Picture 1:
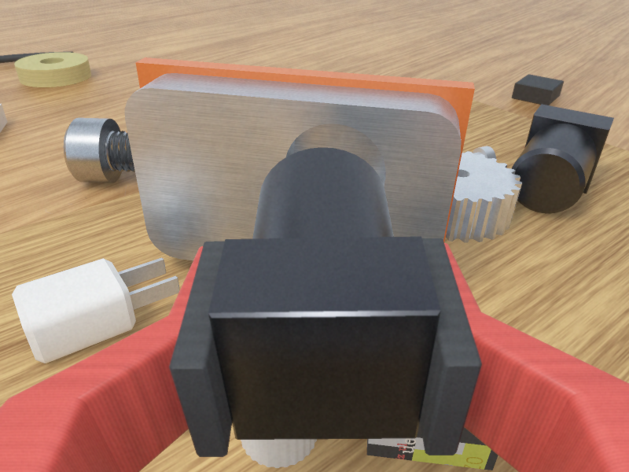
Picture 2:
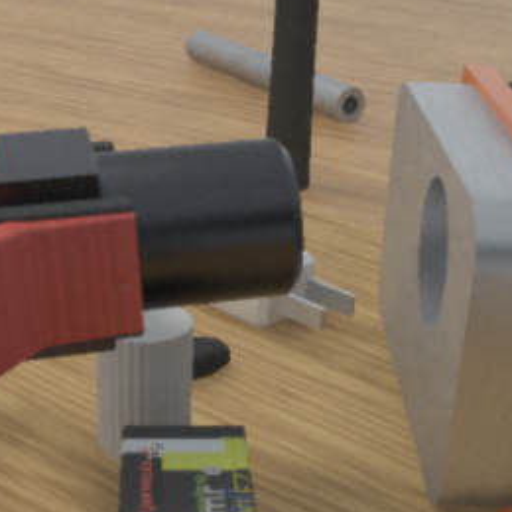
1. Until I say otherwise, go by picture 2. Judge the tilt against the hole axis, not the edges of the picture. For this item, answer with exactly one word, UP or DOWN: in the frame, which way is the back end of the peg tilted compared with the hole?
DOWN
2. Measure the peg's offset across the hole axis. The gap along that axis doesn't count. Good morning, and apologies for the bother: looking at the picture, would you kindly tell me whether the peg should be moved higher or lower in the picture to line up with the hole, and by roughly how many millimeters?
Lower, by 6.3 mm
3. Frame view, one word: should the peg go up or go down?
down
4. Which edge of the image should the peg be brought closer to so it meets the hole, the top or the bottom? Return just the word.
bottom
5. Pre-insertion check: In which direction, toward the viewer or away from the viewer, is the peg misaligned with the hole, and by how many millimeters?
Toward the viewer, 4.1 mm
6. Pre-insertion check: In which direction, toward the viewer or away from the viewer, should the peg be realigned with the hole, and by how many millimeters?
Away from the viewer, 4.1 mm
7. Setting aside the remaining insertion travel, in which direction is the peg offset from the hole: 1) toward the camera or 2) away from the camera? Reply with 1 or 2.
1
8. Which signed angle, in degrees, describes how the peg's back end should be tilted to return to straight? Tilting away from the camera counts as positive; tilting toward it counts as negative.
+9°
